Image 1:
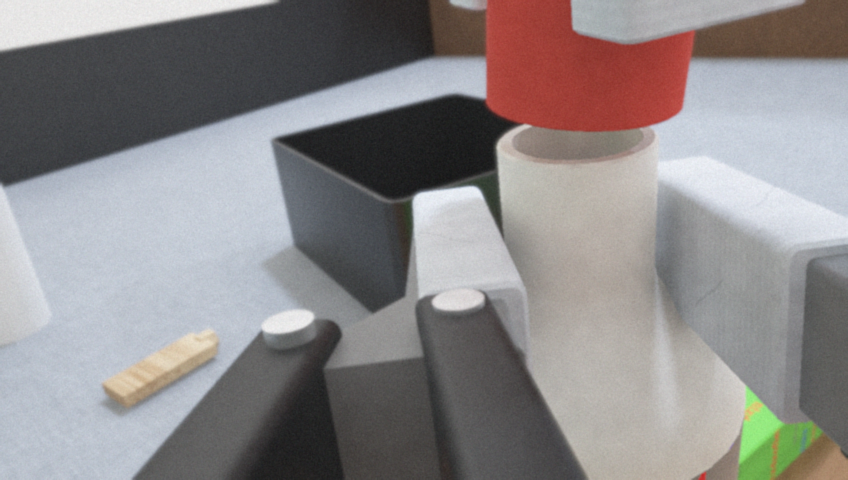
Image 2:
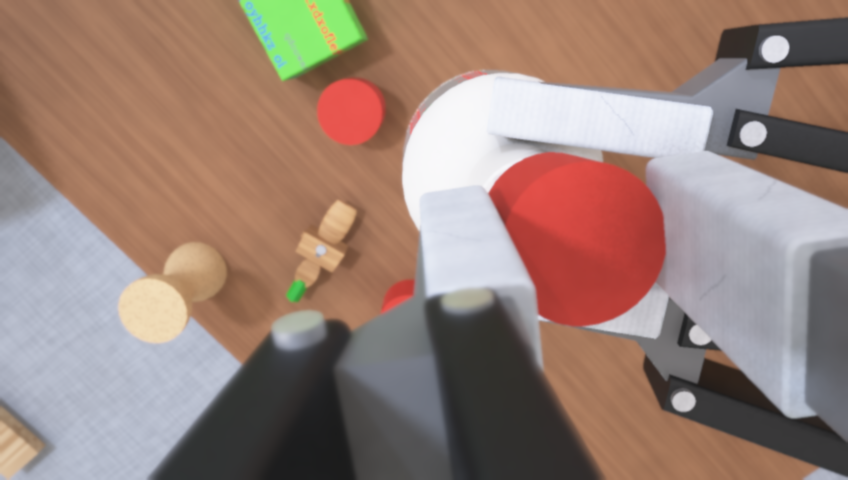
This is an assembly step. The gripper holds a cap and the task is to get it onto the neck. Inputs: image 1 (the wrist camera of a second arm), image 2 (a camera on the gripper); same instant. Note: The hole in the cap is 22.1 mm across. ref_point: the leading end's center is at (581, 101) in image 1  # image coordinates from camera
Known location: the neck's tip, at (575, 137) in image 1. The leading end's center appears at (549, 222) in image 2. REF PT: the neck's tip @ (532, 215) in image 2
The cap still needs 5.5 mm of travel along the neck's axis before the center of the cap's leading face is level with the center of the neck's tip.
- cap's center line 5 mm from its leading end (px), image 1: (584, 62)
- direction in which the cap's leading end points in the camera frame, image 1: [0.03, 0.88, 0.47]
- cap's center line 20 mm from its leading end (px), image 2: (583, 245)
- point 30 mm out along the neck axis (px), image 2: (570, 265)
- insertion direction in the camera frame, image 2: [-0.03, -0.27, 0.96]
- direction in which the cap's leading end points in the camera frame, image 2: [-0.07, -0.20, 0.98]
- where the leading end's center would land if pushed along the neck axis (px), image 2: (543, 215)
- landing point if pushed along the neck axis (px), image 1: (582, 141)

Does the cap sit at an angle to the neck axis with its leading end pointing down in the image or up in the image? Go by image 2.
down

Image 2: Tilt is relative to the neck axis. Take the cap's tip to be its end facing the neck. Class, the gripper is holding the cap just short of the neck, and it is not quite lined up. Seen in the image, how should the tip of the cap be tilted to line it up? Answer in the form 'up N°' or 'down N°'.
up 5°

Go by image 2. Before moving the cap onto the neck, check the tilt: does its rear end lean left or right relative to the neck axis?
right
